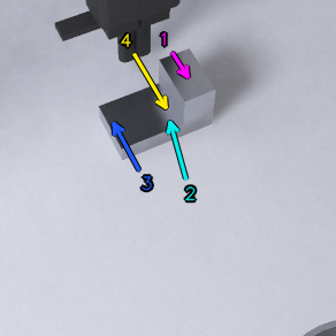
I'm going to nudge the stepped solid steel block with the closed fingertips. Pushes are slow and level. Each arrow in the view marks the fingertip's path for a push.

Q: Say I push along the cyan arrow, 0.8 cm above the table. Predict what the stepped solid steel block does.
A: It slides along with almost no turn.
